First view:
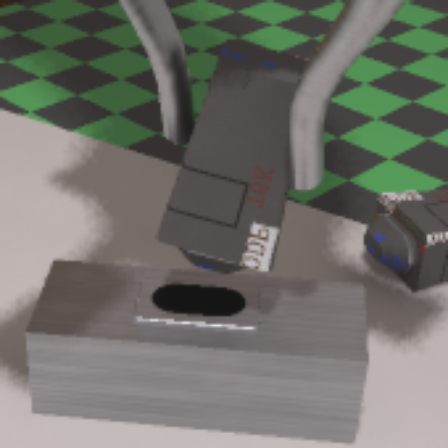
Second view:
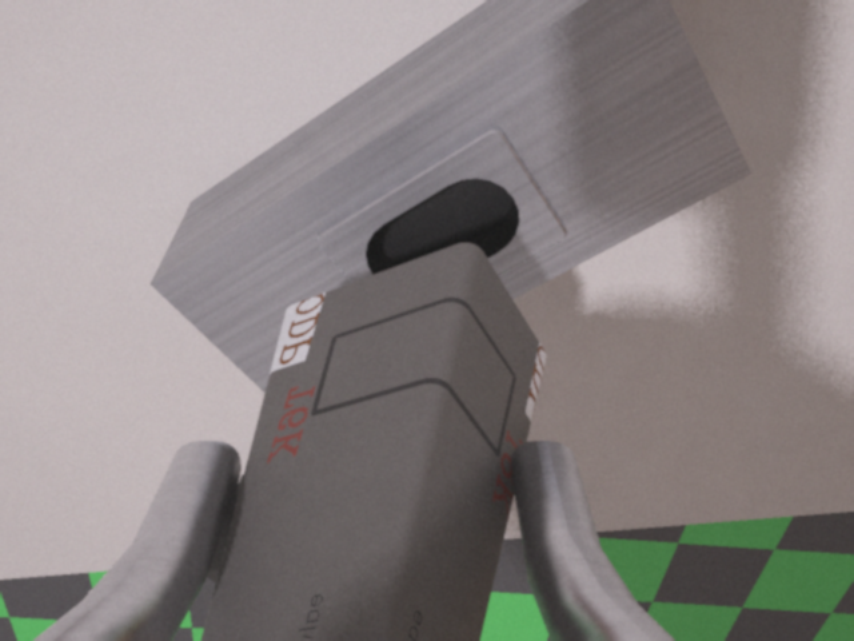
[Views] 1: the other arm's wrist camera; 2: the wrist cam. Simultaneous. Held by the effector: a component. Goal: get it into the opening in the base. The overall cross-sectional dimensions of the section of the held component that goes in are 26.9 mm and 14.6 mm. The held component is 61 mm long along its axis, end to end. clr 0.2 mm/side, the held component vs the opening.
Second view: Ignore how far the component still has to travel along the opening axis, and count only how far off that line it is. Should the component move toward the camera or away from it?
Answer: toward
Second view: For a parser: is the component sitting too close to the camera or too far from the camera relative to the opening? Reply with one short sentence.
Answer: It is too far from the camera.
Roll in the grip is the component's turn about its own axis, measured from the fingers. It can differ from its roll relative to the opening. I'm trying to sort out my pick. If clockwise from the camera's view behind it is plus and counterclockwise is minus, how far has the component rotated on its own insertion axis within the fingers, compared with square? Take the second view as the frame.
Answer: -30°
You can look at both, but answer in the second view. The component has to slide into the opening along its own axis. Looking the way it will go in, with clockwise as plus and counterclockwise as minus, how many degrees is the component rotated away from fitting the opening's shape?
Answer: +4°
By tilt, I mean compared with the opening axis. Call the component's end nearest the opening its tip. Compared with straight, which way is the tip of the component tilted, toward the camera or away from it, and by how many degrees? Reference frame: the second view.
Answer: Toward the camera, 6°
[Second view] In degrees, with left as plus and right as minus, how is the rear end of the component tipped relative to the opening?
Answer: +9°
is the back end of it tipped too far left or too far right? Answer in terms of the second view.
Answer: left
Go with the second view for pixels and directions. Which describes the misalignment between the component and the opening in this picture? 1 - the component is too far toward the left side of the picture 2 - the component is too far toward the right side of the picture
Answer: 1
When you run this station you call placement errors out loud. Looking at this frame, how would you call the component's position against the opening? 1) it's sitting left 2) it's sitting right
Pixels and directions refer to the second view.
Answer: 1
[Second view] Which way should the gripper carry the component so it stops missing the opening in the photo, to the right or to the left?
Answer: It should carry it to the right.
